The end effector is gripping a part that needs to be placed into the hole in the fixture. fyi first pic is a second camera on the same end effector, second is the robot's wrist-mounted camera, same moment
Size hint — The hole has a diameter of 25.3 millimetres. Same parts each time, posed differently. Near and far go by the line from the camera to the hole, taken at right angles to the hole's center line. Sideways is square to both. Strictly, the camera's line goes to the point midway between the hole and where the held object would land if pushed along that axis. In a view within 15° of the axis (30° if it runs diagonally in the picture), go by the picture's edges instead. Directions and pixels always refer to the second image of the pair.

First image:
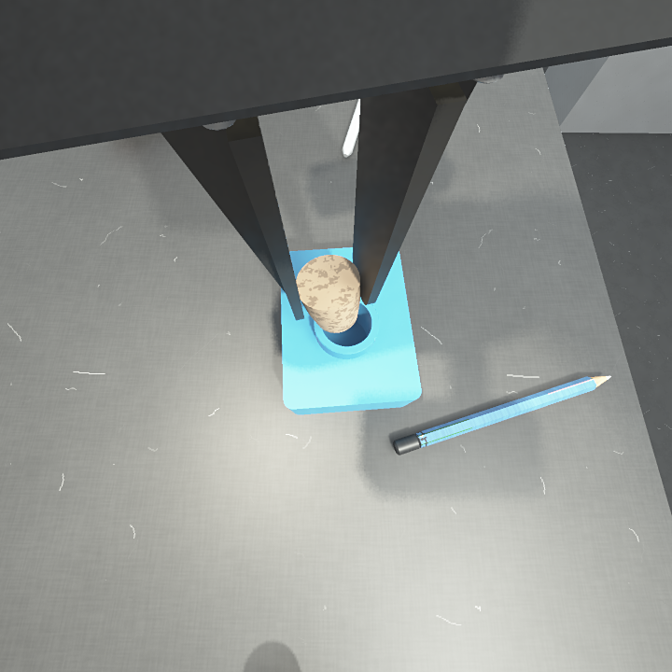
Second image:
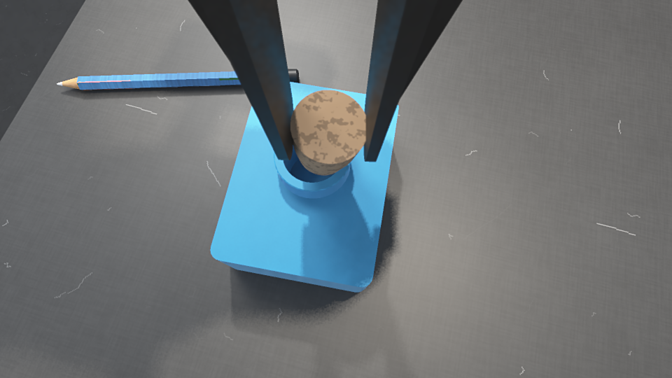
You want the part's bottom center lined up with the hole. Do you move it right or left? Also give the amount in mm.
left, 4.5 mm
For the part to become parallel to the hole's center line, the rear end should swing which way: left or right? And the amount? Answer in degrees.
left, 5.3 degrees
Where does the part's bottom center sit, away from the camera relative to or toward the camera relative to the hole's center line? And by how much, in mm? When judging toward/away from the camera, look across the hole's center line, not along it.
toward, 2.8 mm
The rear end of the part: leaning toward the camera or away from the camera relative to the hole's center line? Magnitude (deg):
toward, 7.5 degrees
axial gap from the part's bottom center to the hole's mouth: 9.0 mm

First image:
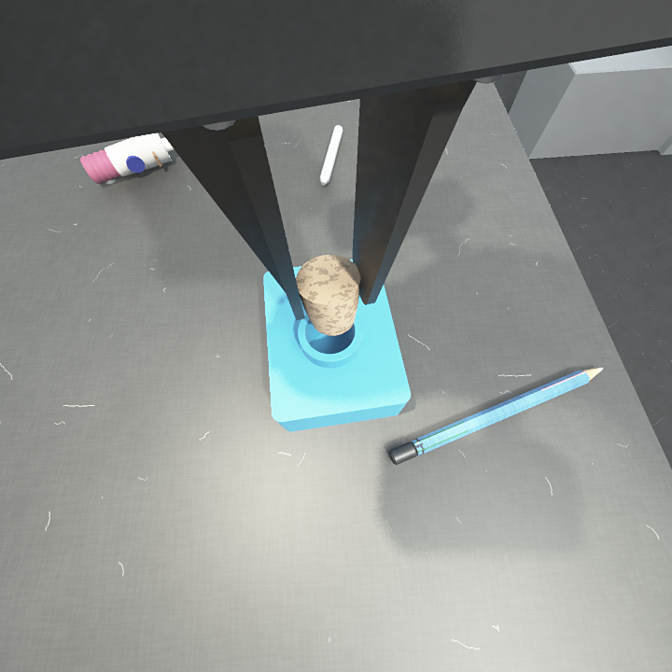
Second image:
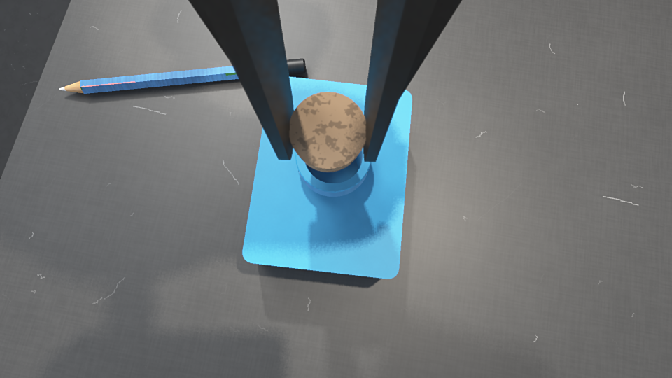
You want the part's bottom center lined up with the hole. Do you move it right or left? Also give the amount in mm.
right, 2.1 mm
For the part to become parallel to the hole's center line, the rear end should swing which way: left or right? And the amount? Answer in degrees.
left, 0.3 degrees
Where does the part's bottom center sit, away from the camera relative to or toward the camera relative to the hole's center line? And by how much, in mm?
toward, 0.4 mm
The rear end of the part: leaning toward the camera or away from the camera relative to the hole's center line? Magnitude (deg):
toward, 6.9 degrees
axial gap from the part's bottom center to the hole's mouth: 12.6 mm

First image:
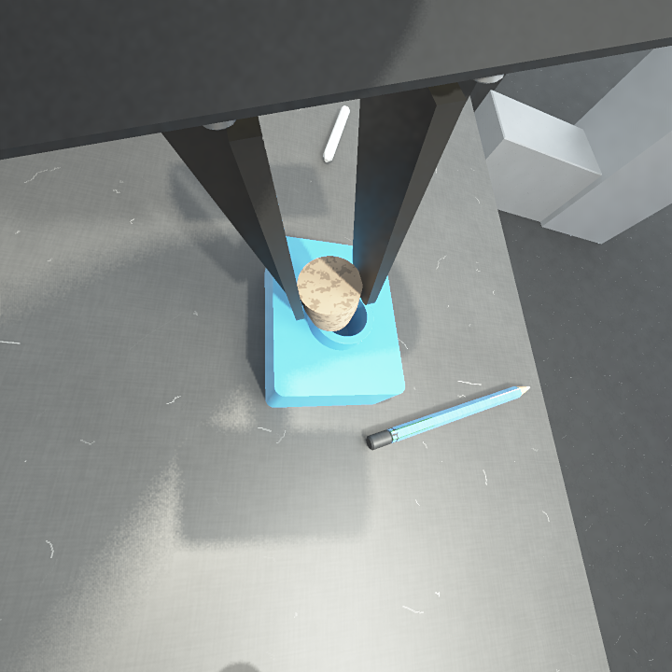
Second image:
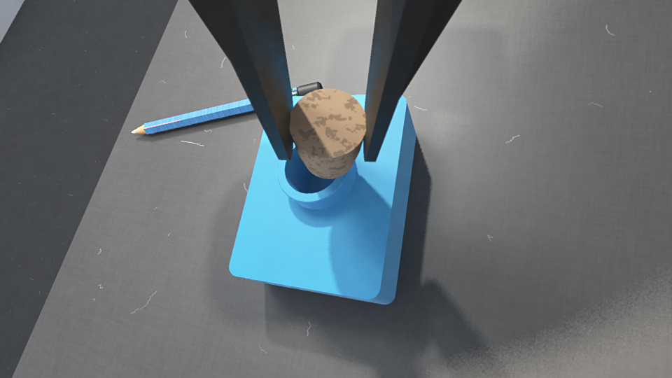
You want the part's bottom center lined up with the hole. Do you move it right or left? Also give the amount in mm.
left, 7.8 mm
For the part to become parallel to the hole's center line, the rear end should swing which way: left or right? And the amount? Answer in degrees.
left, 13.6 degrees
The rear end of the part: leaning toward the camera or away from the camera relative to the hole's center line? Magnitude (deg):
toward, 13.1 degrees
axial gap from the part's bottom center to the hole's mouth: 5.6 mm
